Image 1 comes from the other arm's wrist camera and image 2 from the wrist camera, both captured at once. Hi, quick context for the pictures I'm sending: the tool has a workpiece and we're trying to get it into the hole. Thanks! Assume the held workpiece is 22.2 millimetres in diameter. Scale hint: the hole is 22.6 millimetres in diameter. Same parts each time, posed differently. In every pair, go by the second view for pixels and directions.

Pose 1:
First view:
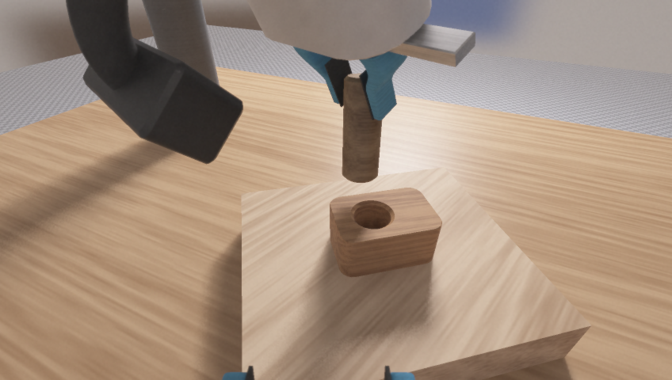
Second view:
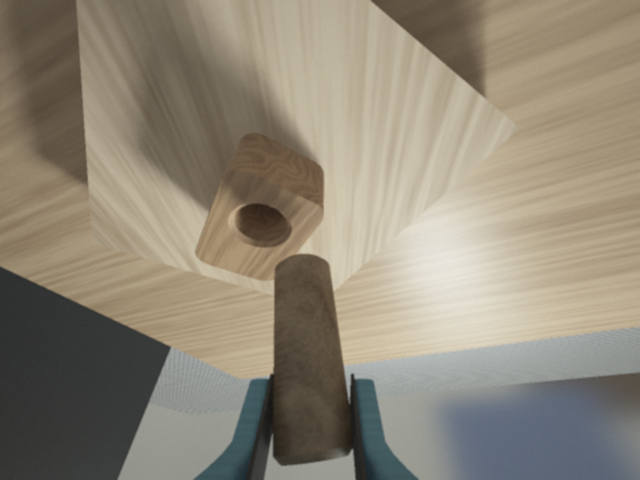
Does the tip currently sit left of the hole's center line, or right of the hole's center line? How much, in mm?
19.4 mm right

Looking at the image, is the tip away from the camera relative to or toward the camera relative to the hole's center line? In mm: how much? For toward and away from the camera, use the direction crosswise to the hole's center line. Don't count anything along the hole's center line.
3.1 mm away

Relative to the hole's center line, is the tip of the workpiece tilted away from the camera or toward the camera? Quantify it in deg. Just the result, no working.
4.9° toward
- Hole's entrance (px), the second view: (260, 227)
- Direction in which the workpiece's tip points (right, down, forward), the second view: [-0.11, -0.78, 0.61]

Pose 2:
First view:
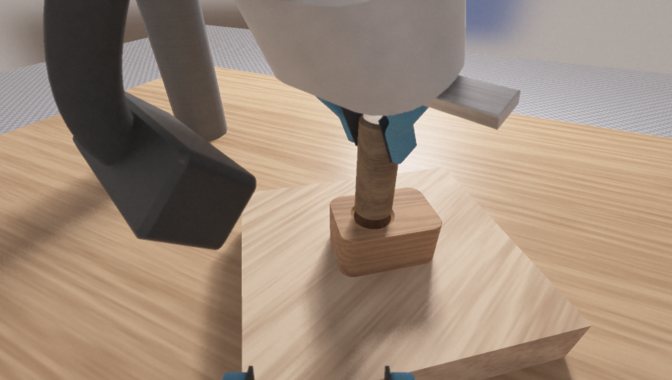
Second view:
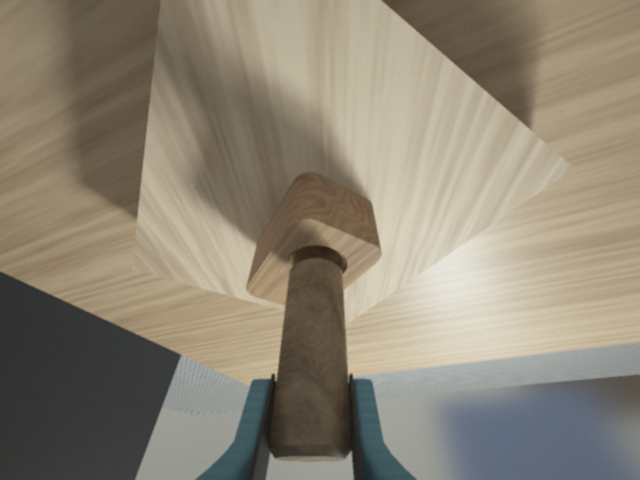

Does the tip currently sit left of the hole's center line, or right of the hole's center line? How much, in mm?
0.0 mm

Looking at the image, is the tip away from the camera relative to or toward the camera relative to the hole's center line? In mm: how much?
0.0 mm

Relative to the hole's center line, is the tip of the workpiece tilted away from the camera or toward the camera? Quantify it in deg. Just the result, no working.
0.0°
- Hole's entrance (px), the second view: (316, 265)
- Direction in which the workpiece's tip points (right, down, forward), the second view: [0.00, -0.71, 0.70]

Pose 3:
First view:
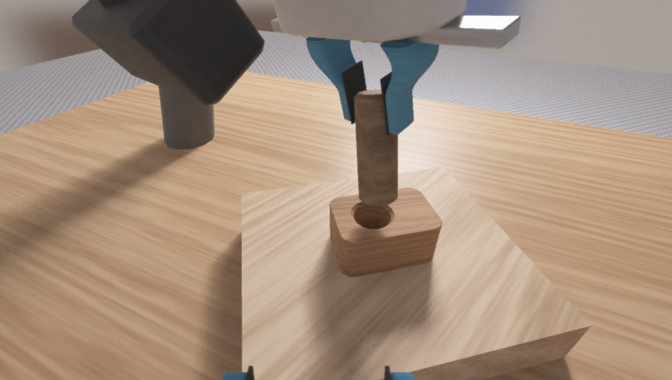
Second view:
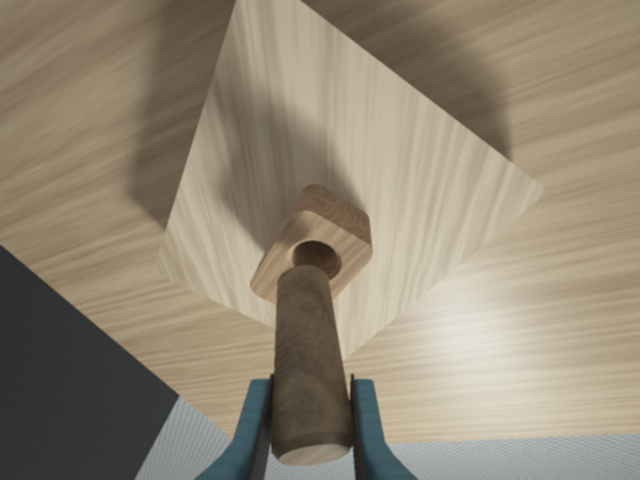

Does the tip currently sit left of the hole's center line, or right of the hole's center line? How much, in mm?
3.0 mm left

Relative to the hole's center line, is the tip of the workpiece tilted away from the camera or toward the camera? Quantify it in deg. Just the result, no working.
3.3° toward
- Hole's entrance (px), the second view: (314, 262)
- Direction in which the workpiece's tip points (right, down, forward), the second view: [-0.12, -0.61, 0.78]
